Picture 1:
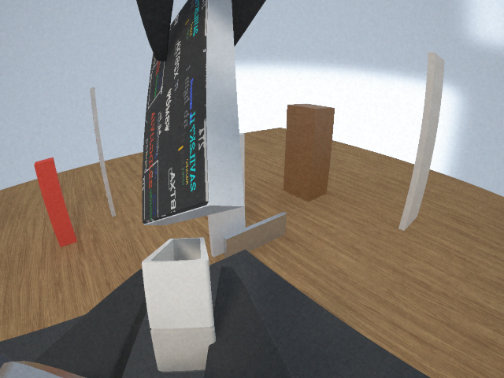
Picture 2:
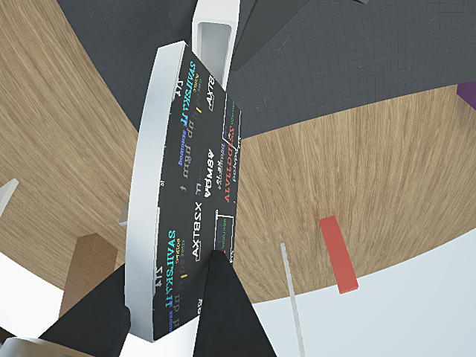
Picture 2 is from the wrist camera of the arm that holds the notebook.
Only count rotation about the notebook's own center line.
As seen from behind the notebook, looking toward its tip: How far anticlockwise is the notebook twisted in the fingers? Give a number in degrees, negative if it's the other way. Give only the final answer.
20
